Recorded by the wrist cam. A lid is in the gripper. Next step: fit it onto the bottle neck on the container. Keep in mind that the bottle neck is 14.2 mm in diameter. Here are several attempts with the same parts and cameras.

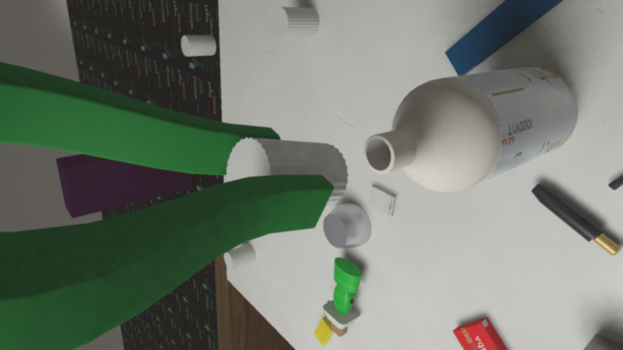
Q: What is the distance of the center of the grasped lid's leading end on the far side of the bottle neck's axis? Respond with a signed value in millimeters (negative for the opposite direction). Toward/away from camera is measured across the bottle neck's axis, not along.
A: +5.1
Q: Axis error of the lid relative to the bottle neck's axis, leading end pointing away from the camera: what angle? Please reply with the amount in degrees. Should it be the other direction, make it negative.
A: +8
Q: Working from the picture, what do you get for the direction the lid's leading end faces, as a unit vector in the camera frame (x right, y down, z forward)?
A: [0.72, 0.00, 0.69]

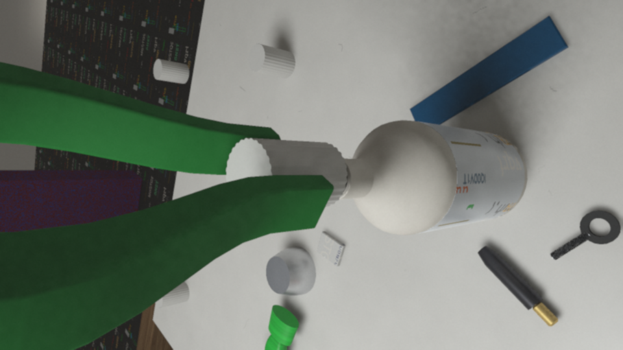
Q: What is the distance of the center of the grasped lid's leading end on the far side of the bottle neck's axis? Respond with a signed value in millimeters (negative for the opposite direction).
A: -0.4
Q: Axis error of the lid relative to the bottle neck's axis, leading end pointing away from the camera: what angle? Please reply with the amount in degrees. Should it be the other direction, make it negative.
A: +1
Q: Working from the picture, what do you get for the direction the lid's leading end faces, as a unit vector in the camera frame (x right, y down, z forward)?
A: [0.70, -0.02, 0.71]

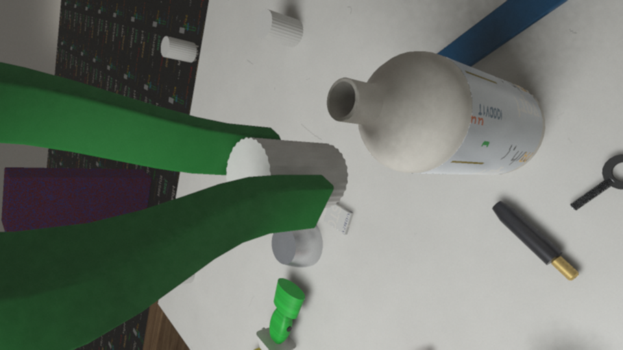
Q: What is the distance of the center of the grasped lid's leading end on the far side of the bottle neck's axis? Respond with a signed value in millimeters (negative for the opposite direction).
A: +2.7
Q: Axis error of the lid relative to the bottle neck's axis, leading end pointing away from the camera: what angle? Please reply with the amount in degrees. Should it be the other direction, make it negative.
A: +1
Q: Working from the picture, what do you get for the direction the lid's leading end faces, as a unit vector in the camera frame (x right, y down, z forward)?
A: [0.72, 0.00, 0.69]
